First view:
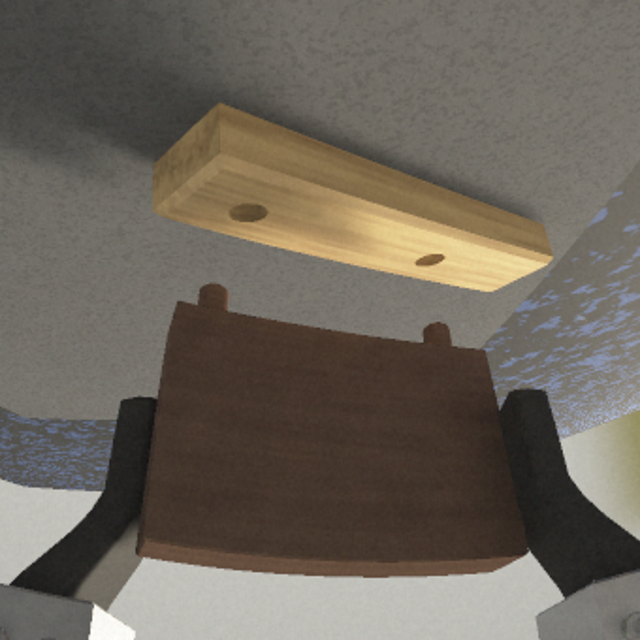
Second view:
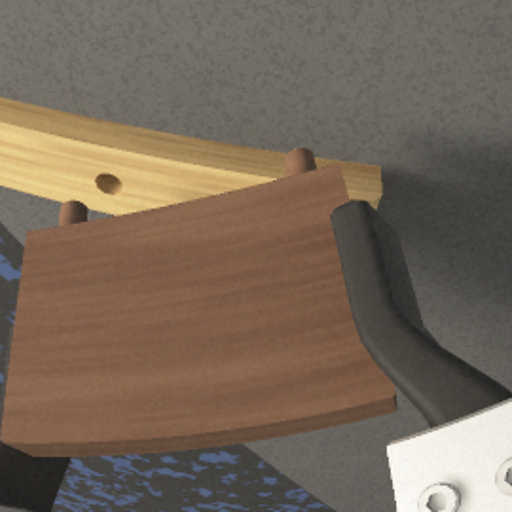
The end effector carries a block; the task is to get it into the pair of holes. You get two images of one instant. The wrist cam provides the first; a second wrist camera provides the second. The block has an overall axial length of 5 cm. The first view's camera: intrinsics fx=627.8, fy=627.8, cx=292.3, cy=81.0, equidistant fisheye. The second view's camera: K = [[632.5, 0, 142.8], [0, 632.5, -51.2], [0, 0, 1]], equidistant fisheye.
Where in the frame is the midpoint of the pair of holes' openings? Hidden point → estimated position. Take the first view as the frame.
(350, 240)

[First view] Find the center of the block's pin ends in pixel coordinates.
(330, 312)

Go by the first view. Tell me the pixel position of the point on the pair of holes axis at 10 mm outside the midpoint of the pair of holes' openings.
(358, 292)

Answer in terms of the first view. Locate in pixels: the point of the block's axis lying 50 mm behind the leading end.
(342, 568)

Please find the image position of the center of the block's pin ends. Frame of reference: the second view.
(182, 184)

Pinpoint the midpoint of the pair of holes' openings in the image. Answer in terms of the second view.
(210, 205)

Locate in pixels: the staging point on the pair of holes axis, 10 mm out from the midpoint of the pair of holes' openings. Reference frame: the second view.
(201, 238)

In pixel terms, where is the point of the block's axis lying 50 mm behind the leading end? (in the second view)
(194, 441)

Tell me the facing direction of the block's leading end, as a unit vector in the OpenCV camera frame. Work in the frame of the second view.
[0.00, -0.53, 0.85]

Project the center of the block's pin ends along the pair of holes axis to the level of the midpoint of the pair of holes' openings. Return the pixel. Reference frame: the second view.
(192, 155)

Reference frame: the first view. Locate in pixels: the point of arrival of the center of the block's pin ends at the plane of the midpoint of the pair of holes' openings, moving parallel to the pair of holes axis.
(324, 270)

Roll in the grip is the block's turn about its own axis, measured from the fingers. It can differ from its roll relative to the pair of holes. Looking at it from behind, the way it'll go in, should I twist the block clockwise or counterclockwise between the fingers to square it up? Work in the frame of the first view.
counterclockwise

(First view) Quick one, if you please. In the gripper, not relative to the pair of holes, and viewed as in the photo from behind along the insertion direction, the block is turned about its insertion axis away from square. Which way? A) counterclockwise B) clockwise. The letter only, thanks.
B

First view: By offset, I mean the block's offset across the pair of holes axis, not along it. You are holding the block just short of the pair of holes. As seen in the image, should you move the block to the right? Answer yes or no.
Yes

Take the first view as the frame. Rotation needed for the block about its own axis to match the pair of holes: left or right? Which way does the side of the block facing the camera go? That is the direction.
right

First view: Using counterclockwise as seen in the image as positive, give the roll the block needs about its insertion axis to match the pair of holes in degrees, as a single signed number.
-20.9

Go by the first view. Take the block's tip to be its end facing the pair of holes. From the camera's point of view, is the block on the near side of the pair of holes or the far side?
The far side.

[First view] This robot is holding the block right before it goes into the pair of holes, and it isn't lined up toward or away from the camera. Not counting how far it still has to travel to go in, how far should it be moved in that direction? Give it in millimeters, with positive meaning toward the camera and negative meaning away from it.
+12.6 mm

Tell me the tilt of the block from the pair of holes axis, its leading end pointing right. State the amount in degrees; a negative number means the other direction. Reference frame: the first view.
3.2

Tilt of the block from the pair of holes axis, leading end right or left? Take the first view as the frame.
right

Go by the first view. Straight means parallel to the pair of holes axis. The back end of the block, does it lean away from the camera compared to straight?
No
